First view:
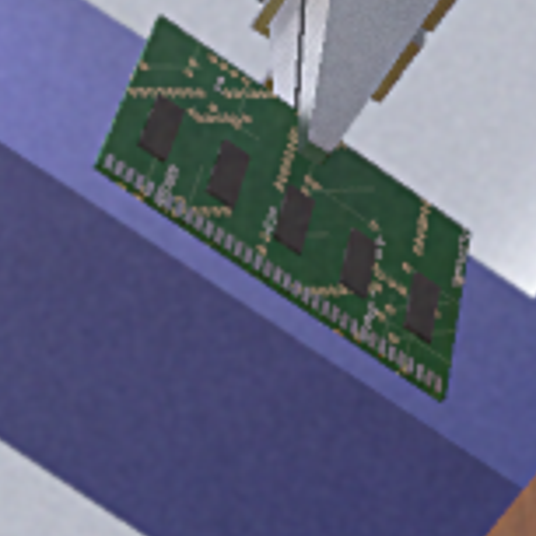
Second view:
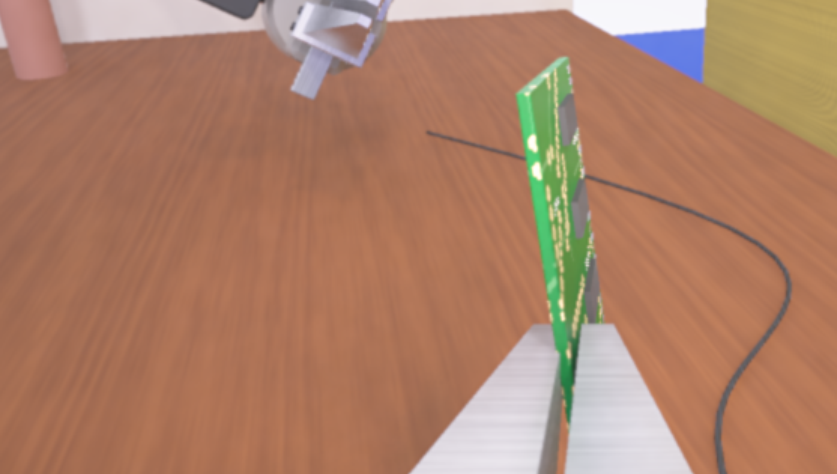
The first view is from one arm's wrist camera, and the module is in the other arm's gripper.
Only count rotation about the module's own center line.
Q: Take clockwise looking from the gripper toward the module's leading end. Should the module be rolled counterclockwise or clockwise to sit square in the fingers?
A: Clockwise

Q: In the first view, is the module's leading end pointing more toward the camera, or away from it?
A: Toward

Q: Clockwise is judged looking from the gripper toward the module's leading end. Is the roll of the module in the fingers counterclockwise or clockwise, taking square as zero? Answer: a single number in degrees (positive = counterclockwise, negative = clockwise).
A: 7.0

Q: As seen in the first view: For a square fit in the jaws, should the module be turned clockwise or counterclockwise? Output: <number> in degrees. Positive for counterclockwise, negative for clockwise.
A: 7.0

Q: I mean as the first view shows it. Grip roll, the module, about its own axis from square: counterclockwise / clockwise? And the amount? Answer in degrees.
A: Clockwise, 7.0°
